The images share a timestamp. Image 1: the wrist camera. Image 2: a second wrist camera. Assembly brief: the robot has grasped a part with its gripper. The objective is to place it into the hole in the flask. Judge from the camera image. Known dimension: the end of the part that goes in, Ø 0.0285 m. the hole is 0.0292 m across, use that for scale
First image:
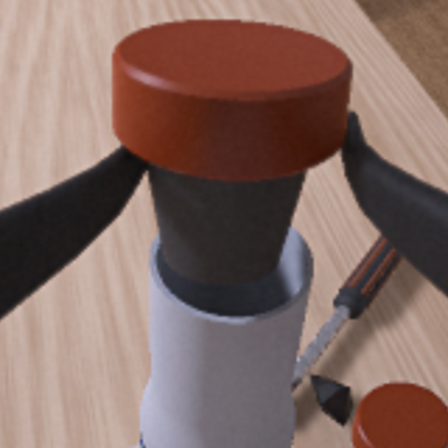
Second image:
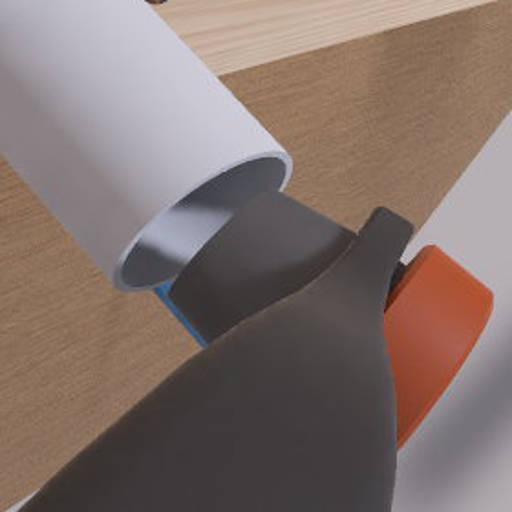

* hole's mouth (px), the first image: (231, 259)
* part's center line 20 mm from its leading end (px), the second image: (323, 321)
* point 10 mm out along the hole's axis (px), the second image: (249, 265)
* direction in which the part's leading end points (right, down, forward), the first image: [-0.07, 0.95, 0.31]
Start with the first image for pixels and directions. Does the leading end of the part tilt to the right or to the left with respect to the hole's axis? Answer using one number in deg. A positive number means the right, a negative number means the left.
1
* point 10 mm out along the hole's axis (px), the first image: (235, 222)
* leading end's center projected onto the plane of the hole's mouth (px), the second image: (200, 216)
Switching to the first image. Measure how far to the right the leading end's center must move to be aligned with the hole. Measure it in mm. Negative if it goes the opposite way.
2.1
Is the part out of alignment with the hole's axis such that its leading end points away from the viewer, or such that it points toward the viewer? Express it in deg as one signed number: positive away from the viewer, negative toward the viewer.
-13
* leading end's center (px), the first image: (221, 252)
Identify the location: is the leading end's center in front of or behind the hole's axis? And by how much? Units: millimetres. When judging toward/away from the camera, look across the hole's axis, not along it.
in front, 3.6 mm
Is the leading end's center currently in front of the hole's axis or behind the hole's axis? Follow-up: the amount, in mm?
in front, 3.6 mm
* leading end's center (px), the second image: (223, 241)
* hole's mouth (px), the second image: (210, 221)
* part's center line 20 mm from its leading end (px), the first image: (227, 155)
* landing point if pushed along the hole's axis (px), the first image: (219, 272)
